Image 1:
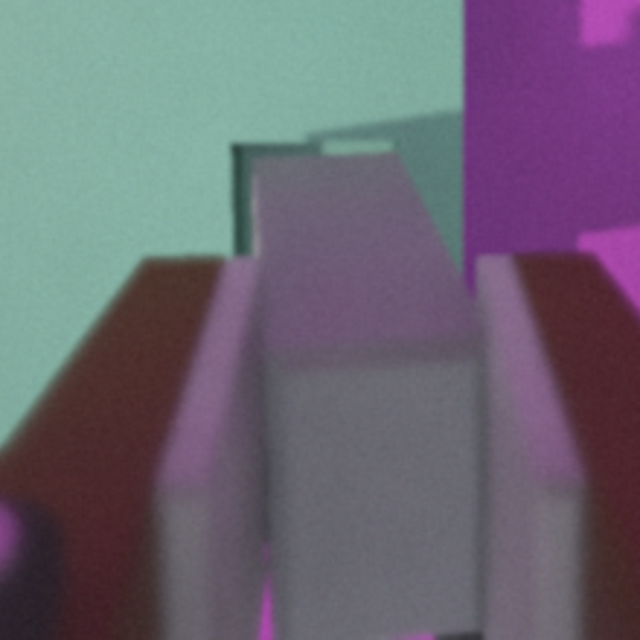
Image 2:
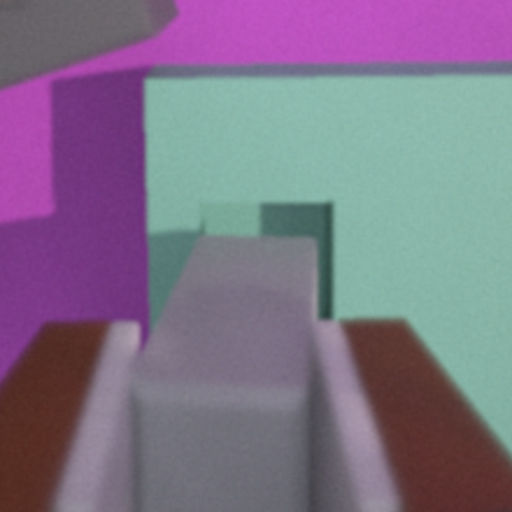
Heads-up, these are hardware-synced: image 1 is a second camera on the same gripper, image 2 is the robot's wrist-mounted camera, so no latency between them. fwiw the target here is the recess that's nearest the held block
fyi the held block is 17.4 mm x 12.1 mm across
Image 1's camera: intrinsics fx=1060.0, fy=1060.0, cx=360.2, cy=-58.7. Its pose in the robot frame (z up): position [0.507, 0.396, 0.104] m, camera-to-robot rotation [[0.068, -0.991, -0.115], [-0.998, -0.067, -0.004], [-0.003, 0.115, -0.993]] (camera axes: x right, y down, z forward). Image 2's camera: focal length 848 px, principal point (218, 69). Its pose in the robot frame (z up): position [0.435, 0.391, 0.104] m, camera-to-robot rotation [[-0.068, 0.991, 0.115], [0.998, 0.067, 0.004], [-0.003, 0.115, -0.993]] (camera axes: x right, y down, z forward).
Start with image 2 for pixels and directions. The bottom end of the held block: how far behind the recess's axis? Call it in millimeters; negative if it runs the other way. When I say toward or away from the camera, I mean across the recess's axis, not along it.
1.2
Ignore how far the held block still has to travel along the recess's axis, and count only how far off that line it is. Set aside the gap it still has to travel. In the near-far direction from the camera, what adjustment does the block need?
Move it nearer the camera.
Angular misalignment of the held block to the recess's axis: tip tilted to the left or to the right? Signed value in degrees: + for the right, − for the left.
7.2
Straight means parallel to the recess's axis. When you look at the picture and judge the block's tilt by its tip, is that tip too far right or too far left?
The tip is too far right.
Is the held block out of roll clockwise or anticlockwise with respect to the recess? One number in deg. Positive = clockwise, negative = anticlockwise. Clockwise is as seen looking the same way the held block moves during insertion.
0.0
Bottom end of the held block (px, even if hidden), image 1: (325, 250)
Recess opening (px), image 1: (315, 251)
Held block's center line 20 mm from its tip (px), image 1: (353, 370)
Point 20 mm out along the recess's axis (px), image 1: (302, 367)
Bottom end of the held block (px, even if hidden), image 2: (259, 312)
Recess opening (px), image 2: (267, 290)
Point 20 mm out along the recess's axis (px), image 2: (280, 377)
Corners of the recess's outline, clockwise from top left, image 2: (200, 203), (334, 201), (333, 375), (202, 376)
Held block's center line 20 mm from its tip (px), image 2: (239, 408)
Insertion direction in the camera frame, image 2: [0.00, -0.12, 0.99]
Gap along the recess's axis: 2.9 mm
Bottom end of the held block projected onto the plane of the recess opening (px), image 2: (258, 302)
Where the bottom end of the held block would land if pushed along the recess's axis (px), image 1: (327, 236)
